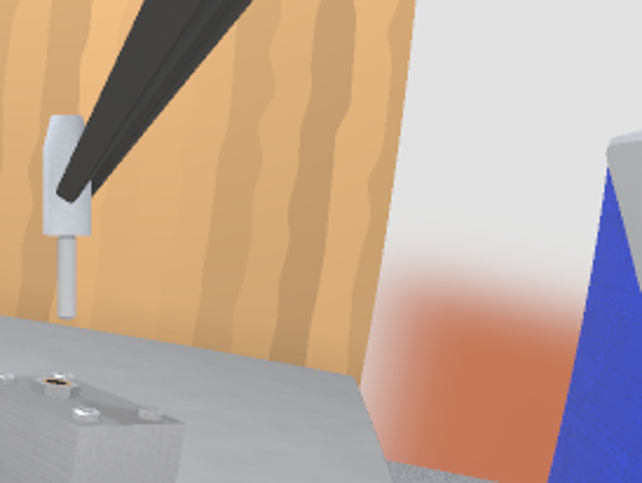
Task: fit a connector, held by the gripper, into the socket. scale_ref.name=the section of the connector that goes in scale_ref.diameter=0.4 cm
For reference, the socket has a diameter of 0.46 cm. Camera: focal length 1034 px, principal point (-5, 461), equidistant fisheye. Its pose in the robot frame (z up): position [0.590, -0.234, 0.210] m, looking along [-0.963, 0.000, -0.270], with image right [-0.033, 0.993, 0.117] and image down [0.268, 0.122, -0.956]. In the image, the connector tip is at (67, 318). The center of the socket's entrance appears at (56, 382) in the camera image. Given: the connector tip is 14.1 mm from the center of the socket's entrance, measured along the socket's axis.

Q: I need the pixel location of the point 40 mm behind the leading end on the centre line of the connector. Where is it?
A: (66, 132)
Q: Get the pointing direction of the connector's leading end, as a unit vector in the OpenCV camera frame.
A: [0.01, 0.97, 0.23]
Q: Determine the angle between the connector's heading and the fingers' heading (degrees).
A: 32.7°
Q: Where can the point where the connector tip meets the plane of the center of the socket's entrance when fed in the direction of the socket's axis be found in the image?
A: (58, 383)
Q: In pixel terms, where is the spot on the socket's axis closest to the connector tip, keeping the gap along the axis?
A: (65, 318)
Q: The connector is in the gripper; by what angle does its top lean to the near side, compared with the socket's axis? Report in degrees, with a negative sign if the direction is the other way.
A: -1.8
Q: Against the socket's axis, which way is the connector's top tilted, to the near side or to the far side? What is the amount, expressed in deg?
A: far side, 1.8°
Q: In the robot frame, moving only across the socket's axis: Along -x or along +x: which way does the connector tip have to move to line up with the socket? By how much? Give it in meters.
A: Can't tell exactly from this view: somewhere between 0.005 m -x and 0.007 m +x. A closer look or another angle would help.
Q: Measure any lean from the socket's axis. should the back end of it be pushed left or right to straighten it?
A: right
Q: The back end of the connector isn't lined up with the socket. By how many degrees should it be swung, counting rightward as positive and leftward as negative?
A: +7.2°
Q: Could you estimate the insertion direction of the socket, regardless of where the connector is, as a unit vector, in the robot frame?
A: [0.00, 0.00, -1.00]
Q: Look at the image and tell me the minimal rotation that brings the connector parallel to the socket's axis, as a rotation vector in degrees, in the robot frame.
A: [-7, 2, 0]
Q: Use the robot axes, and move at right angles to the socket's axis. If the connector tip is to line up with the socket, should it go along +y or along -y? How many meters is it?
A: 0.000 m
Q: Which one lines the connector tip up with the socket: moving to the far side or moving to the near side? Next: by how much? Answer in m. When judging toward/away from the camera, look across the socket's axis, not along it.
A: Unclear from this view: probably between 0.009 m to the near side and 0.003 m to the far side. A closer look or another angle would help.
